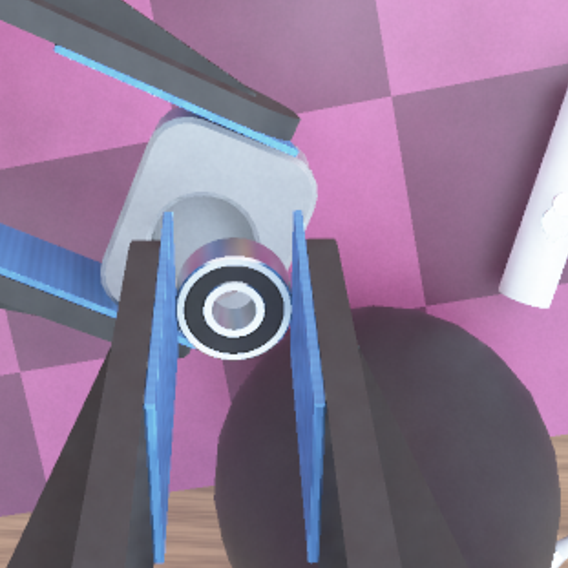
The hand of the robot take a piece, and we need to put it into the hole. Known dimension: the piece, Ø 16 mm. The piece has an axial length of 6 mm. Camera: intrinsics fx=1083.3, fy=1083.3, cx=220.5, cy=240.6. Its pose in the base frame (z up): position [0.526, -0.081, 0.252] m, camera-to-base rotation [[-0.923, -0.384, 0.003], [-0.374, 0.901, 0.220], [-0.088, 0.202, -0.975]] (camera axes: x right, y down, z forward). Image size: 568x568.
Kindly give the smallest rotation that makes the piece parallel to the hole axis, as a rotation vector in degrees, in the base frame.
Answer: [9, 5, 1]
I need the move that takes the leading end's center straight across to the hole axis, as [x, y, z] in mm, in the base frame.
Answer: [4.6, 1.2, 0.4]
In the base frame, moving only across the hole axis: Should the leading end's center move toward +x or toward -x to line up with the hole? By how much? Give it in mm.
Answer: +x, 5 mm
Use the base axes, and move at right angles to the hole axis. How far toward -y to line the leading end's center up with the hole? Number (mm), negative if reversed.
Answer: -1
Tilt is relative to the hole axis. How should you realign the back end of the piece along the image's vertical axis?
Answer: Tilt it up
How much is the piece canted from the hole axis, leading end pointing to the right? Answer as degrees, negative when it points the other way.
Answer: -0.8
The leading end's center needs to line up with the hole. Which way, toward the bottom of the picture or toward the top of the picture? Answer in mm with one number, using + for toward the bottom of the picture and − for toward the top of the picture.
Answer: -1
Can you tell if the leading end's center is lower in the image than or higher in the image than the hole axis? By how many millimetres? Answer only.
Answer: Lower, 1 mm
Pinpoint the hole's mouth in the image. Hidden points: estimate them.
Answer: [203, 247]
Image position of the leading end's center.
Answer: [233, 289]
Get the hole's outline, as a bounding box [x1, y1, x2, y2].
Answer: [151, 196, 255, 297]
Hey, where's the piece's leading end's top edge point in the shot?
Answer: [233, 237]
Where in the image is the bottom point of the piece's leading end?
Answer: [233, 338]
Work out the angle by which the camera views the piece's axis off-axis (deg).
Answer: 27.4°
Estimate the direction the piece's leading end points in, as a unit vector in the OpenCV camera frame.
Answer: [-0.01, -0.42, 0.91]
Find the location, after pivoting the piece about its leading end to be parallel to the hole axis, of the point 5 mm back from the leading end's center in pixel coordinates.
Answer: [233, 300]
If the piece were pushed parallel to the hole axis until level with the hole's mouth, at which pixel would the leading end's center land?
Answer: [233, 251]
